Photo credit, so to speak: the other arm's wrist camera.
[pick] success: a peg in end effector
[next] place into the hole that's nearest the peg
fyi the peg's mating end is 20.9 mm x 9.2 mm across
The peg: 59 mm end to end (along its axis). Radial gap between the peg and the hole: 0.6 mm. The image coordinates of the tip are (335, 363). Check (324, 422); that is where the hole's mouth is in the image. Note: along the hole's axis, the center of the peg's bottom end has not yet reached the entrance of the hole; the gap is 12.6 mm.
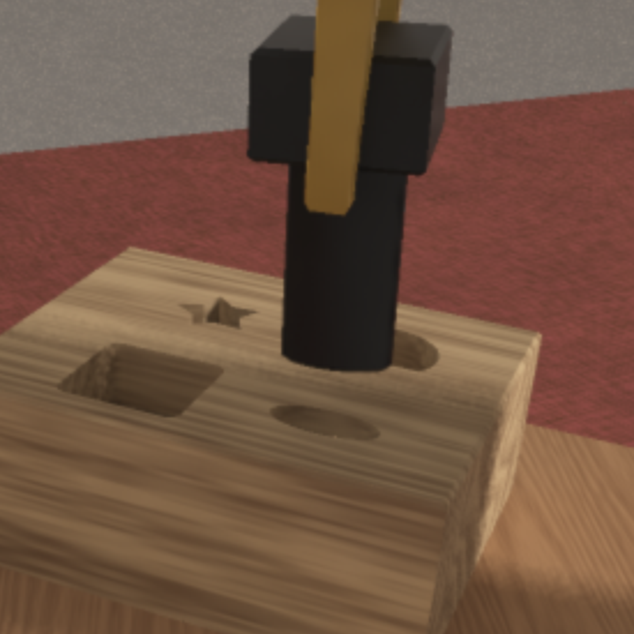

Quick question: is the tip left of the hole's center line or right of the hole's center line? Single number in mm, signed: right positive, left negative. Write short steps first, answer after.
Tip at (335, 363), hole at (324, 422)
Gap along the axis ≈ 12.6 mm
Pushed straight in, it lands at (328, 423)
Its miss has a component of 4.5 px right
Scale that way ≈ 5.27 px/mm
Offset = 4.5 / 5.27 = 0.9 mm
Answer: 0.9
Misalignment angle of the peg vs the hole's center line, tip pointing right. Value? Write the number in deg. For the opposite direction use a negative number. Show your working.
Tip at (335, 363)
20 mm back along its center line: (342, 261)
If it were straight, that would be at (347, 261)
The difference has a component of 5.2 px left
At about 5.61 px/mm, that's 5.2 / 5.61 = 0.9 mm
Its rear end leans asin(0.9 / 20) = 3° that way, so its tip points right
Answer: 3
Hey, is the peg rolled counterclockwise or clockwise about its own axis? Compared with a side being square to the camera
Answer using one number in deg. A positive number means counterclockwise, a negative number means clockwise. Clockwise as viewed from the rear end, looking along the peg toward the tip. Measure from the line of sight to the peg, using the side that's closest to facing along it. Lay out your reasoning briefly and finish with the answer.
Across its tip, its midline runs from (287, 357) to (384, 368)
Square to the camera, that would run from (286, 360) to (385, 365)
So it's rolled about 8° clockwise
Answer: -8
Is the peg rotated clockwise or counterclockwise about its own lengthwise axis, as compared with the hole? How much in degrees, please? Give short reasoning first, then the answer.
Across its tip, its midline runs from (287, 357) to (384, 368)
Matched to the hole, that would run from (289, 354) to (383, 371)
So it's rolled about 9° counterclockwise
Answer: Counterclockwise, 9°
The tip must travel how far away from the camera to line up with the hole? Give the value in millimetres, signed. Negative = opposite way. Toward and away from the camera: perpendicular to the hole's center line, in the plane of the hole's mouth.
0.3
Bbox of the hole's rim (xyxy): [269, 405, 380, 439]
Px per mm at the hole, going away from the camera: 2.4
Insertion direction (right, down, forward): [-0.06, 0.87, 0.48]
